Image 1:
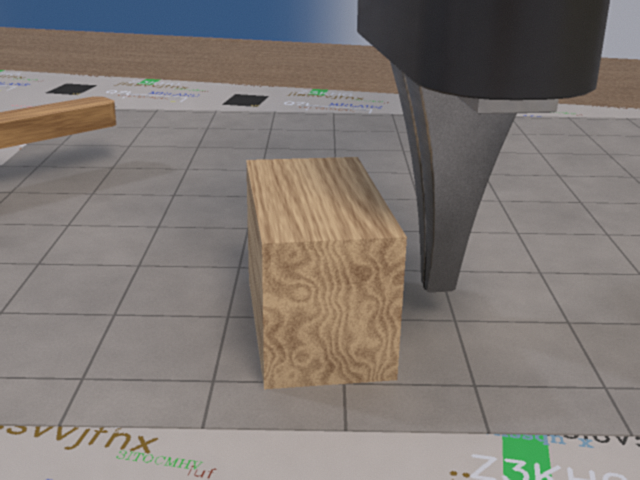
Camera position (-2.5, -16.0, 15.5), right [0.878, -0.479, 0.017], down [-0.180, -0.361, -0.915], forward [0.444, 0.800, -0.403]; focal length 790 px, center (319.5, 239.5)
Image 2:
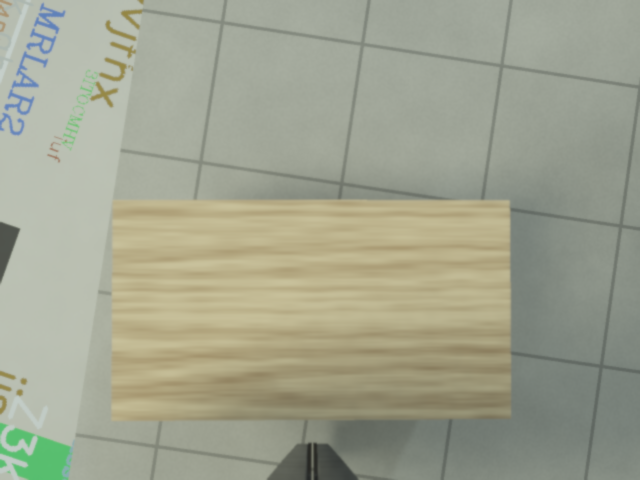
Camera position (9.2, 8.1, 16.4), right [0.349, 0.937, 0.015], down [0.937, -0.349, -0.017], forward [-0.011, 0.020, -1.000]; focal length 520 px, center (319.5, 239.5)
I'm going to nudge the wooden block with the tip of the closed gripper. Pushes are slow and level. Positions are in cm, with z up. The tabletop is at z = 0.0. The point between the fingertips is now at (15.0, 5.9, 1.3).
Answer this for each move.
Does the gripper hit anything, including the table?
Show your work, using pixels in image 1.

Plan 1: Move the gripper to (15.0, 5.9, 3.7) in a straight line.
Path of the gripper's tip: (437, 288) to (442, 230)
Height above the table: 1.3 cm to 3.7 cm
Nothing is in the way.
Answer: No
